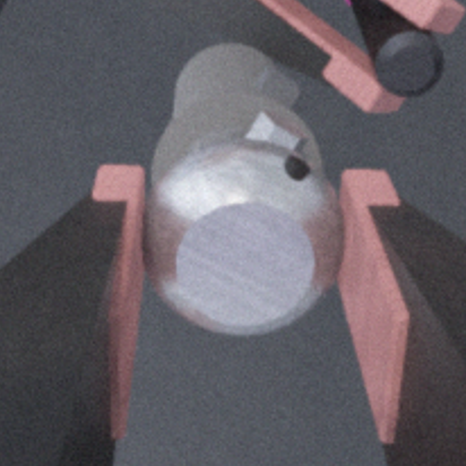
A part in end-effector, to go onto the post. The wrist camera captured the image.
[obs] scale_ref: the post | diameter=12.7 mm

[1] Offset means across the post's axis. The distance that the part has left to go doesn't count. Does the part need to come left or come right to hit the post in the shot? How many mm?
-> Right, 34 mm
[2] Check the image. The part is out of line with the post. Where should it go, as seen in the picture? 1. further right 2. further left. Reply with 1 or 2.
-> 1
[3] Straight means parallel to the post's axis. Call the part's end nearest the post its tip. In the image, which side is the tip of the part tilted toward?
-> Left
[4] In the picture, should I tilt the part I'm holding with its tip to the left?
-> No
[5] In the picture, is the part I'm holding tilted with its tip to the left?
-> Yes
